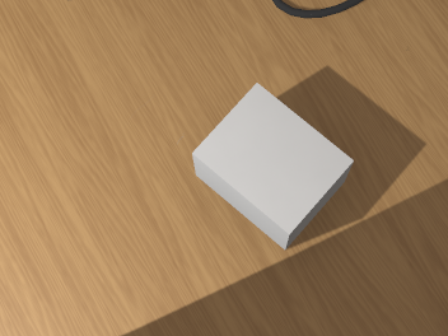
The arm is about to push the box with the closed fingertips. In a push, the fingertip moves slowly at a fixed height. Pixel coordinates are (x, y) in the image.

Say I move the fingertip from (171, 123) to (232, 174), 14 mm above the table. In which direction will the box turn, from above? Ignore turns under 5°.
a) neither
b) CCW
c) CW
b
